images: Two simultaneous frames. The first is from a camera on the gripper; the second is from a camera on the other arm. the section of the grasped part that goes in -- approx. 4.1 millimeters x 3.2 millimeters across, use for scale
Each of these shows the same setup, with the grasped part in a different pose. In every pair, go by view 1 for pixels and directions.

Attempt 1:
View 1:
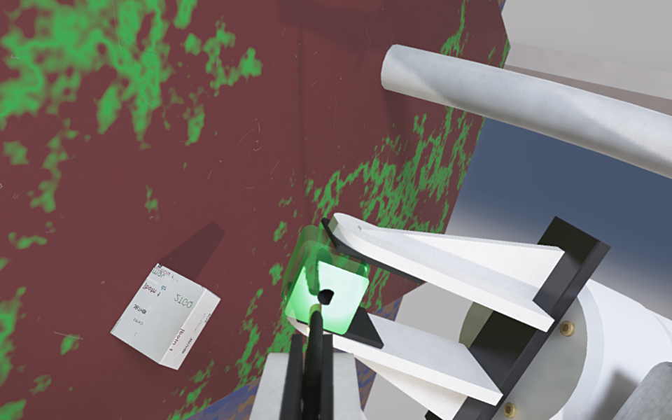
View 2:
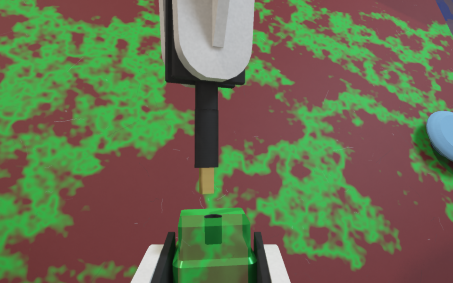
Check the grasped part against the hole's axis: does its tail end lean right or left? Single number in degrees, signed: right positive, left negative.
-2
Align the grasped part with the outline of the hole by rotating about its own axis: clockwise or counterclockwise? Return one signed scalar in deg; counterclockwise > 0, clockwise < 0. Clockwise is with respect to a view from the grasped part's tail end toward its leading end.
-22
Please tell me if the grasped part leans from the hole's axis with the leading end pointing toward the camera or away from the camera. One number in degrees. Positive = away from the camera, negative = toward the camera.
2
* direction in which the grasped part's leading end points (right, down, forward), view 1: [-0.01, -0.25, 0.97]

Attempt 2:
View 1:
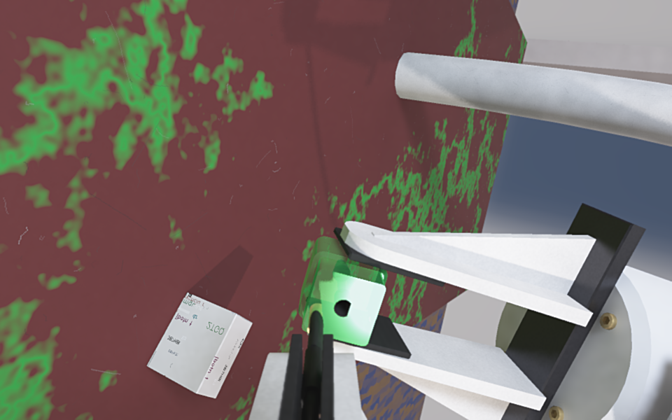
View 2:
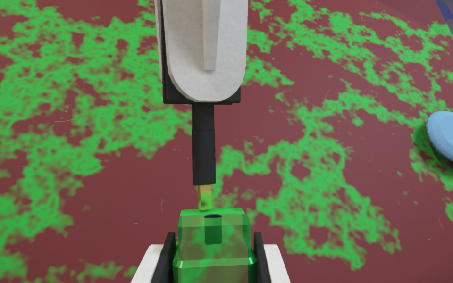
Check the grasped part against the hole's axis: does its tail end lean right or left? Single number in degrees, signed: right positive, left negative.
0
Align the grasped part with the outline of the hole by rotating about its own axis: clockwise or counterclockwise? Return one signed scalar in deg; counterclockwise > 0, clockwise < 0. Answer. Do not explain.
-19
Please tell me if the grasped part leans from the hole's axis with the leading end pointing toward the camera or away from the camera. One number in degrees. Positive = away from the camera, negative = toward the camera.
0
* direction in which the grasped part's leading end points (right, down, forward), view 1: [-0.01, -0.25, 0.97]

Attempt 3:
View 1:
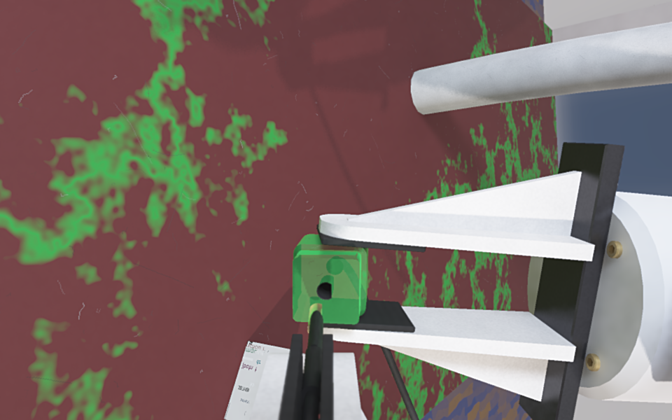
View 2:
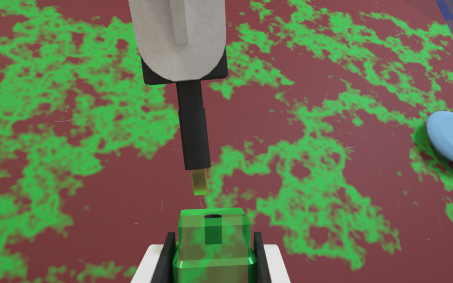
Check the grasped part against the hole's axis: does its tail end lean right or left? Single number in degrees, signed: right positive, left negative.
7
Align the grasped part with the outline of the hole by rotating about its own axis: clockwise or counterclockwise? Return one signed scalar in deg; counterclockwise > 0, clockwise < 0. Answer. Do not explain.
0
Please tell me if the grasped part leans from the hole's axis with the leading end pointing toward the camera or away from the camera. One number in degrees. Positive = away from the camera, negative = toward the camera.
-3
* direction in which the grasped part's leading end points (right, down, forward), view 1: [-0.01, -0.25, 0.97]
